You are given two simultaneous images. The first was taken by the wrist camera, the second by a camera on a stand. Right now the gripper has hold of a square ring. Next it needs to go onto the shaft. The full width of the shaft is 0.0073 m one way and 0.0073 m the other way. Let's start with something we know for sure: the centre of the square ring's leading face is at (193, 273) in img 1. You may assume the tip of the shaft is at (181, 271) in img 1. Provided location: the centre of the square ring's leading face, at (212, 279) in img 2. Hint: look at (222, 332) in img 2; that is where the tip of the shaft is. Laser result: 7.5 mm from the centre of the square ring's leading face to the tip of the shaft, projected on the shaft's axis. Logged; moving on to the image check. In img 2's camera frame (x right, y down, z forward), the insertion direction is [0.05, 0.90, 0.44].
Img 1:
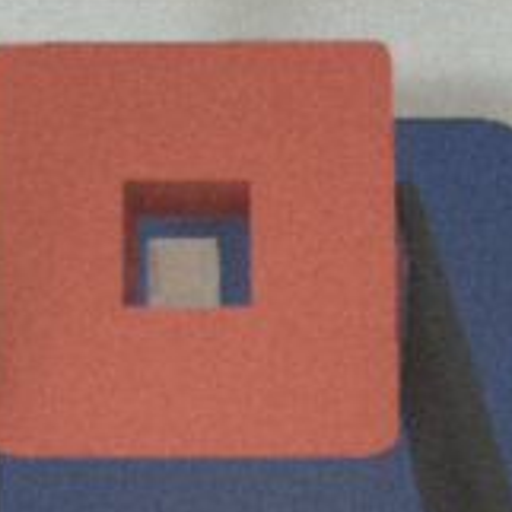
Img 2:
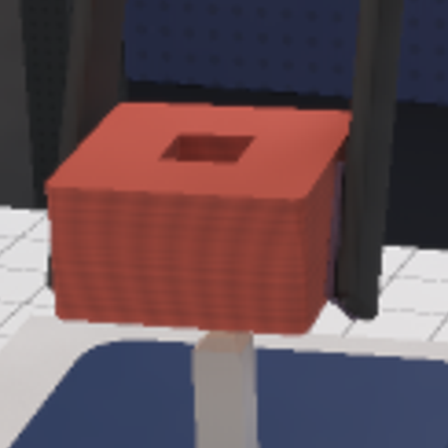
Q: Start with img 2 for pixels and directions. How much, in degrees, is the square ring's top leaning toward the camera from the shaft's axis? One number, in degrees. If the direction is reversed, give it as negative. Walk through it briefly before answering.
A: If it were straight, the square ring would be seen about 68° from end-on
It's seen about 68° from end-on
Its top leans 68 - 68 = 0°
So: 0
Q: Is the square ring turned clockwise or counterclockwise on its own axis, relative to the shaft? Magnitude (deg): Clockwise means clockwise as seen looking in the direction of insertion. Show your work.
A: Across its leading end, its midline runs from (91, 272) to (337, 287)
Matched to the shaft, that would run from (91, 272) to (337, 287)
So it's rolled about 0°
So: 0°
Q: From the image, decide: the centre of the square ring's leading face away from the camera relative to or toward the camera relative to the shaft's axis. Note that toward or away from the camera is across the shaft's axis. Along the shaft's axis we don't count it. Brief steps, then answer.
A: Leading end at (212, 279), shaft at (222, 332)
Gap along the axis ≈ 7.5 mm
Pushed straight on, it lands at (215, 328)
Its miss has a component of 4.5 px away from the camera
Scale that way ≈ 2.7 px/mm
Offset = 4.5 / 2.7 = 1.7 mm
So: away
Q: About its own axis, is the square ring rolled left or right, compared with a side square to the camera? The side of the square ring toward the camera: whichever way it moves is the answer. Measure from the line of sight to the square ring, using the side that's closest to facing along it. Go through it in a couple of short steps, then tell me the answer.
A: Across its leading end, its midline runs from (91, 272) to (337, 287)
Square to the camera, that would run from (85, 285) to (340, 273)
So it's rolled about 16° left
So: left
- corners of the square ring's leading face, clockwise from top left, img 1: (14, 96), (373, 94), (378, 456), (8, 457)
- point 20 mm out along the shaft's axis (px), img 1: (173, 241)
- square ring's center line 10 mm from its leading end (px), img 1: (190, 259)
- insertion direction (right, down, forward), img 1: [0.03, 0.13, 0.99]
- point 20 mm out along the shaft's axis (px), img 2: (216, 201)
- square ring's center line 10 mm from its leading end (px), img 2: (209, 214)
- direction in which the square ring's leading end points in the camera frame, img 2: [0.05, 0.90, 0.44]
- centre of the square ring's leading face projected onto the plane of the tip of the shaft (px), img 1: (195, 283)
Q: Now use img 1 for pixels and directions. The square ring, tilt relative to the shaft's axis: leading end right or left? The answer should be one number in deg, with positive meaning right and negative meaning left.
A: 0
